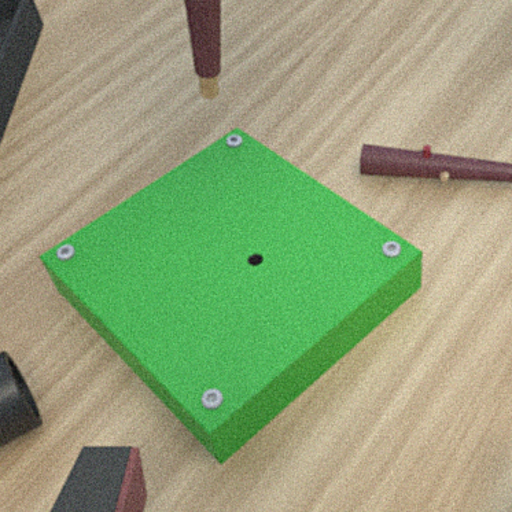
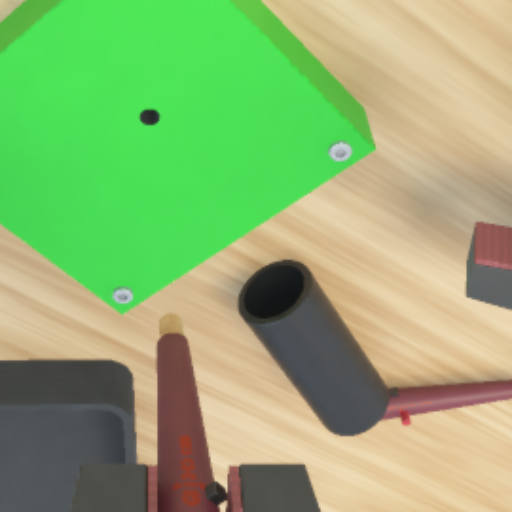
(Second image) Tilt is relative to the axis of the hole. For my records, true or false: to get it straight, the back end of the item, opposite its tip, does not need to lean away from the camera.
False

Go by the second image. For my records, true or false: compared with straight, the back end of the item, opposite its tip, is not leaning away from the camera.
True

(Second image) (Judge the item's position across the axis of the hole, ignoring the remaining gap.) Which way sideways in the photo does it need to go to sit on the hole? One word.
left

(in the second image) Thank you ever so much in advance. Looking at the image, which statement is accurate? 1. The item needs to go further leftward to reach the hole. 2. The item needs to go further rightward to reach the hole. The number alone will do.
1

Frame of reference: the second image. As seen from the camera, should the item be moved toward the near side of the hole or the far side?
near

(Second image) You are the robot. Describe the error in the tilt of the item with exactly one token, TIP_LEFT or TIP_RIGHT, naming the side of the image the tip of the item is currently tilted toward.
TIP_LEFT

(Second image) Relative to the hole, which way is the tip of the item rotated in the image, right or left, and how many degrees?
Left, 3 degrees
